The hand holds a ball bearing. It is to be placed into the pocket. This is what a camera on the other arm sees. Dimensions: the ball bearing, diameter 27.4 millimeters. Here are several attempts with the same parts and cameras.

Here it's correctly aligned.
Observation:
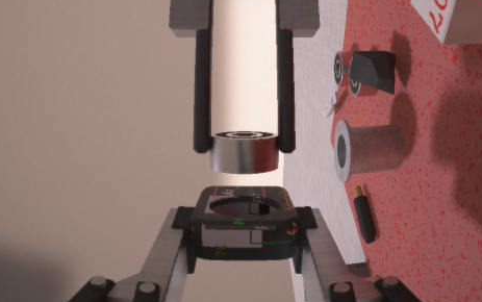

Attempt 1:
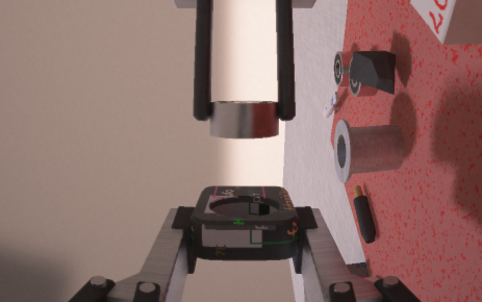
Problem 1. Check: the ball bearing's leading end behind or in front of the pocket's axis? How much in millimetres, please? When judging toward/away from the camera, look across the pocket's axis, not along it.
0 mm

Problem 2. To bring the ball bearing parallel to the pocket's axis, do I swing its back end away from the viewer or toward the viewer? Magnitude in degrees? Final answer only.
0°

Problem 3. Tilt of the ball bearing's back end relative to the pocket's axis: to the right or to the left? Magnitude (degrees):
0°

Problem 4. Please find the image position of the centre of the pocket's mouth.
[244, 205]

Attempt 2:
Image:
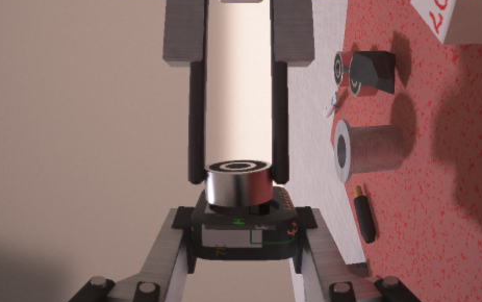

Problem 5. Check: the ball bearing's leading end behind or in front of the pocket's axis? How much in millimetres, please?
behind, 1 mm

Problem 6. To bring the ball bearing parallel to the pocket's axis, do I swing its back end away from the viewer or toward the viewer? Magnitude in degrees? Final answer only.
0°

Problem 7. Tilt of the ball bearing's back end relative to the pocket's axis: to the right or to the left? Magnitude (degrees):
left, 3°

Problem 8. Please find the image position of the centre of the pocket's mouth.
[244, 205]

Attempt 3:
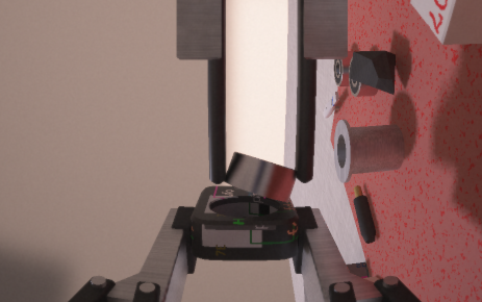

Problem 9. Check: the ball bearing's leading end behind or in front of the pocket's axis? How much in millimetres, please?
0 mm

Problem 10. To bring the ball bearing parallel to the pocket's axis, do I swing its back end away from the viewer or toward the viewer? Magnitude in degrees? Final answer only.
toward, 12°

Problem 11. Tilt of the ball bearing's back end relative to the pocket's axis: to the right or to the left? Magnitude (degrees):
right, 18°

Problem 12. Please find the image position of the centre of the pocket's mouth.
[244, 205]

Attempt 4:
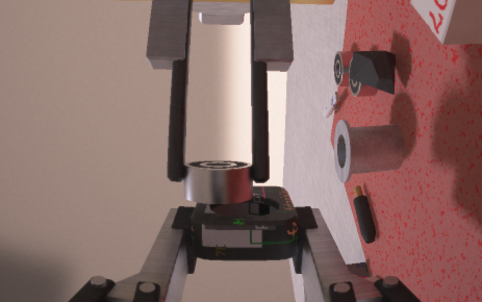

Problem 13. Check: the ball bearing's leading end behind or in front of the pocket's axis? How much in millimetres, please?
in front, 2 mm

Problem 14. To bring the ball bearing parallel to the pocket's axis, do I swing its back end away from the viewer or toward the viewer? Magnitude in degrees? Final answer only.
toward, 4°

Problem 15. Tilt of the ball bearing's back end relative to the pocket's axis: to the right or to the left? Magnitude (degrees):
0°

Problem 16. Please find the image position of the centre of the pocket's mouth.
[244, 205]

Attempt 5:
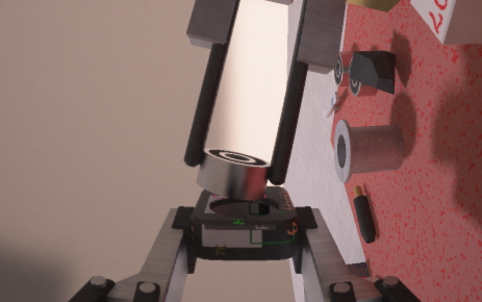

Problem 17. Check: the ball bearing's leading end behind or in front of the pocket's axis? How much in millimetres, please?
in front, 3 mm

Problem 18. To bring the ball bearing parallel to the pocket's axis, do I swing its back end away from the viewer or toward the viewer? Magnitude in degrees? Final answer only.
toward, 1°

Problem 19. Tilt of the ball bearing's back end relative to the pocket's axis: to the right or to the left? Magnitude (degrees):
right, 13°

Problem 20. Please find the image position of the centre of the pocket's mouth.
[244, 205]

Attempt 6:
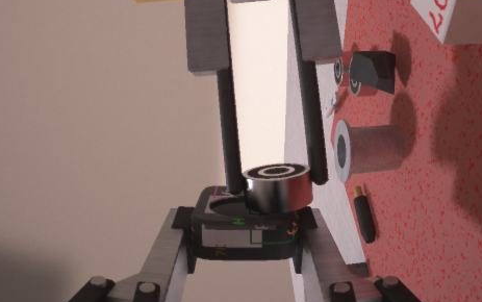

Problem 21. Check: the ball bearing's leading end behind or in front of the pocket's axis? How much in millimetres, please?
in front, 1 mm

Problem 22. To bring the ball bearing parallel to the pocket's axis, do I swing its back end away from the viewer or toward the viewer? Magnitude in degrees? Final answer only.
away, 1°

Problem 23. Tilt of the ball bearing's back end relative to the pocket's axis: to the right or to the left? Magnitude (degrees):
left, 5°

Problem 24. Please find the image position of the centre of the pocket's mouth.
[244, 205]

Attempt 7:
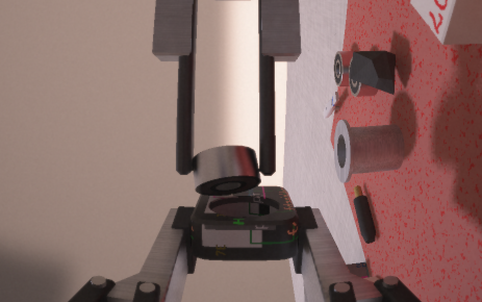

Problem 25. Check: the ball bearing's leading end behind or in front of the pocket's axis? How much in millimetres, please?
behind, 3 mm

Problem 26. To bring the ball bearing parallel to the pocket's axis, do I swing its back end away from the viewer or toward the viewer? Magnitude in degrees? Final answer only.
toward, 31°

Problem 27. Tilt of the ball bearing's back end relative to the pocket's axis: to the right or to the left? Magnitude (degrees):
left, 9°

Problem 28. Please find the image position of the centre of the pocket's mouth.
[244, 205]
